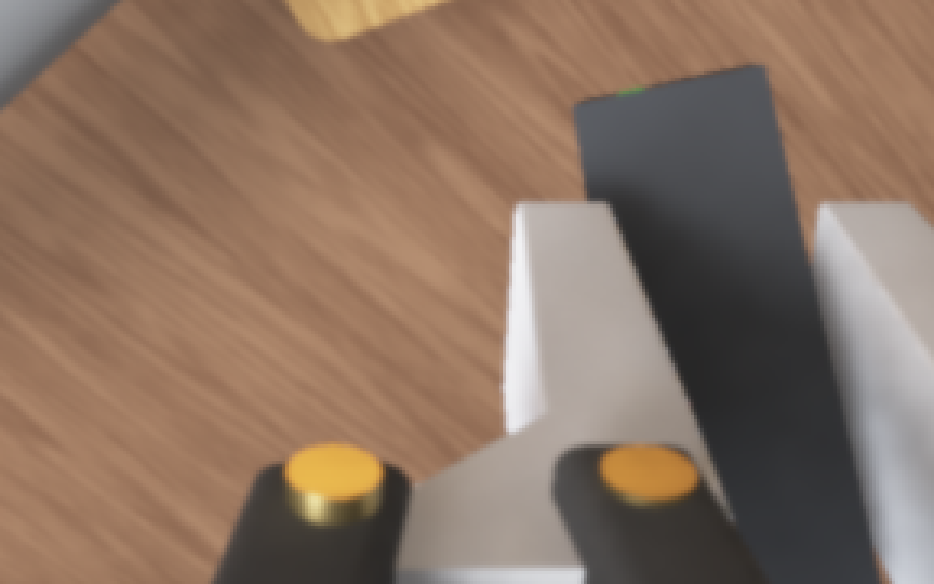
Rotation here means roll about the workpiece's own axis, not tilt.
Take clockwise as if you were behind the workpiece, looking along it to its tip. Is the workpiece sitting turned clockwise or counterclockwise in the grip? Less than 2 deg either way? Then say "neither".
Counterclockwise
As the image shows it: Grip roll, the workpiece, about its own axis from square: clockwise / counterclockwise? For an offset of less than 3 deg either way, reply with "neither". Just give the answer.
Counterclockwise
